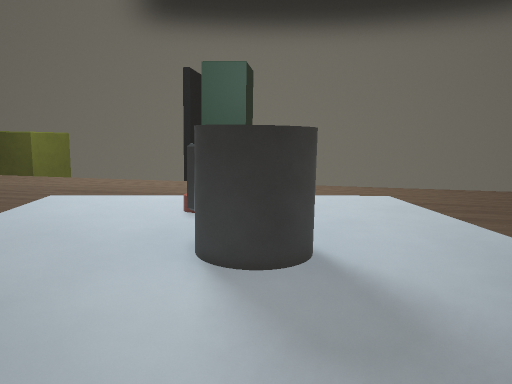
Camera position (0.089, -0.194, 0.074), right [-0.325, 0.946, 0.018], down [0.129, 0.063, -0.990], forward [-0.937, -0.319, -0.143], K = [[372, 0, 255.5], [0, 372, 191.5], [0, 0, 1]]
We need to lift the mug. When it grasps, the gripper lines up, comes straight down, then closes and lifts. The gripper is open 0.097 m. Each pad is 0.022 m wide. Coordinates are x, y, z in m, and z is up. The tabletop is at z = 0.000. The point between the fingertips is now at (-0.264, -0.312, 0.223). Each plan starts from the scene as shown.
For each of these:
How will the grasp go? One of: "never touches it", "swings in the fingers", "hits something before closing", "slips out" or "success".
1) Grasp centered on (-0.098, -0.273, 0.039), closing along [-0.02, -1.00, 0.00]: slips out
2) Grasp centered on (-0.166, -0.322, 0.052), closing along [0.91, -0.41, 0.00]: success
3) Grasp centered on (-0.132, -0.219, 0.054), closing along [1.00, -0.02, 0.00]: never touches it
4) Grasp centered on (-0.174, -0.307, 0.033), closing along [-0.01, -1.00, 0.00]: hits something before closing
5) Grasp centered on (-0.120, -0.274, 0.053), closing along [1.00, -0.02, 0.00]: hits something before closing
